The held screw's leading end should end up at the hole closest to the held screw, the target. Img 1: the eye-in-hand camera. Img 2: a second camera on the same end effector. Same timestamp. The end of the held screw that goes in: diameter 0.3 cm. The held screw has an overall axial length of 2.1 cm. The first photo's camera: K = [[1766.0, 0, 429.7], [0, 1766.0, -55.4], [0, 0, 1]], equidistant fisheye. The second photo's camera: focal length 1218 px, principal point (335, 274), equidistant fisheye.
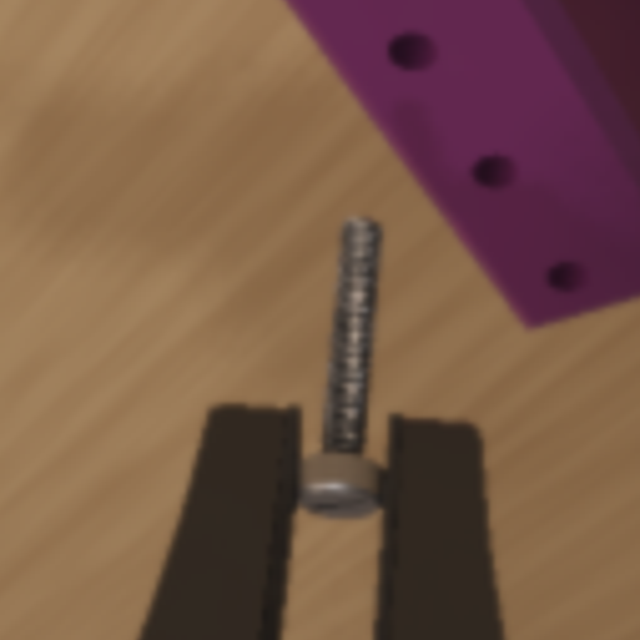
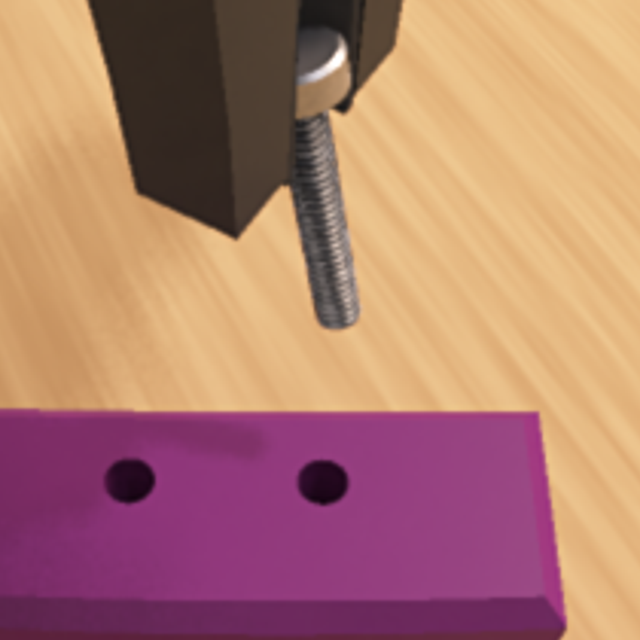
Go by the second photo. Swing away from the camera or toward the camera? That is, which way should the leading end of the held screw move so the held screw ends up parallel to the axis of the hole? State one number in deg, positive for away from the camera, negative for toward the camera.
4.9
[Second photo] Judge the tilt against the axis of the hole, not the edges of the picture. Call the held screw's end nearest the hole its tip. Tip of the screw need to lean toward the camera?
No
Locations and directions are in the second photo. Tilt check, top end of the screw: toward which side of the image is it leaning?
Left
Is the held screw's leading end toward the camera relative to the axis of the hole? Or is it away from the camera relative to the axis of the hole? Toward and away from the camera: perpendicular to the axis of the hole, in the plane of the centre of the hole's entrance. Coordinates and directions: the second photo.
Away
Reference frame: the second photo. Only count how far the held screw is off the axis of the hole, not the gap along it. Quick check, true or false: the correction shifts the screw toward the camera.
True
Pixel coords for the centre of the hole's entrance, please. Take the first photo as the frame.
(413, 51)
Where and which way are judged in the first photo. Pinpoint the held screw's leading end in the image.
(362, 226)
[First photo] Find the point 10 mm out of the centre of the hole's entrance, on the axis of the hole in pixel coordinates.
(406, 146)
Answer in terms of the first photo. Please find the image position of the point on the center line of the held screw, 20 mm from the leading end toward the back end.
(338, 495)
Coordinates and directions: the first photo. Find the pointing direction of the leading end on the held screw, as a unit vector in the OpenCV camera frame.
[0.06, -0.76, 0.65]
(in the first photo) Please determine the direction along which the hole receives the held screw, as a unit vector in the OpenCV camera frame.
[0.04, -0.63, 0.78]
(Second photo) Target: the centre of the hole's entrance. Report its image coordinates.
(322, 482)
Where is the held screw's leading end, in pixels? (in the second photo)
(338, 314)
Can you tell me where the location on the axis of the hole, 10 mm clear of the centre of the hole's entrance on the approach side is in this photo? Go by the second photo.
(328, 410)
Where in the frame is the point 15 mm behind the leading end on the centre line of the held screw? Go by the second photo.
(305, 132)
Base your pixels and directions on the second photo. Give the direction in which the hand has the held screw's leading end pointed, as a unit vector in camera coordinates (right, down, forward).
[0.12, 0.69, 0.71]
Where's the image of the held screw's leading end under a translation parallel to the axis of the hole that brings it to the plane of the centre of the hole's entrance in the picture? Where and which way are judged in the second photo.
(328, 450)
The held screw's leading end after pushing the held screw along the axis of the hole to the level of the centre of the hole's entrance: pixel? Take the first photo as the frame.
(378, 59)
